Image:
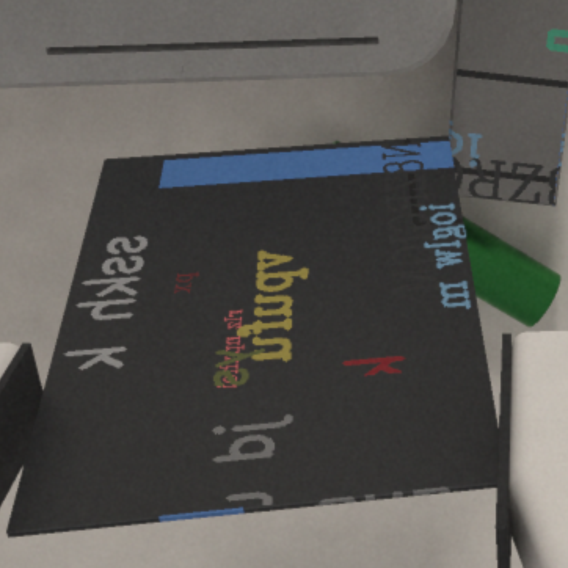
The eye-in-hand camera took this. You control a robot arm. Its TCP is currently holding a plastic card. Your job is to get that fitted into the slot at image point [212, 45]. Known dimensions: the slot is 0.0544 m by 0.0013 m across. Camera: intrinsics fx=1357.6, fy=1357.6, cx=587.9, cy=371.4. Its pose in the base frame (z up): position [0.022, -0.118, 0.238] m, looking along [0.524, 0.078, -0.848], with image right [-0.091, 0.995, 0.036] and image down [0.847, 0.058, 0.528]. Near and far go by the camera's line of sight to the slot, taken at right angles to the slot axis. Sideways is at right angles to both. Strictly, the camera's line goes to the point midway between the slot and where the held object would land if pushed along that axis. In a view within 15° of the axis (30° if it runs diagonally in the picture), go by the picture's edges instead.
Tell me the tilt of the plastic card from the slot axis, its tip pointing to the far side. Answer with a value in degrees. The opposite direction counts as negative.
0
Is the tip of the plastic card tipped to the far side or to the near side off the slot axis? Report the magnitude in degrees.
0°
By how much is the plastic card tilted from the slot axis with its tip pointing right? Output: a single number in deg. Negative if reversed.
-9
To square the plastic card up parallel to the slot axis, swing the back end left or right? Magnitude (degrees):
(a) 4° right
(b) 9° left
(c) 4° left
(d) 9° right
b
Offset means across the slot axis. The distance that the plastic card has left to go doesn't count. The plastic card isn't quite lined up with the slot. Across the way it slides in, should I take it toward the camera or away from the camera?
toward
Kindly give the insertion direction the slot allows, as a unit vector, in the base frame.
[0.00, 0.00, -1.00]
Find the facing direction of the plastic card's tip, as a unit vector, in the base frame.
[-0.07, -0.13, -0.99]
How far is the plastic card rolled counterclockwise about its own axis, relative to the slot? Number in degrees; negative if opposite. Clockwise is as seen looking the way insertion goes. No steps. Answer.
-1
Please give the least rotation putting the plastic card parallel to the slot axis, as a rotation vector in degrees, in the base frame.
[8, -4, 0]
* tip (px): (279, 149)
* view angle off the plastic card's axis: 27°
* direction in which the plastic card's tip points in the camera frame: [-0.16, -0.59, 0.79]
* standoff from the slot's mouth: 15 mm
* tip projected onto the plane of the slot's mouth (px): (293, 114)
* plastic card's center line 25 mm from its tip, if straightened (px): (252, 216)
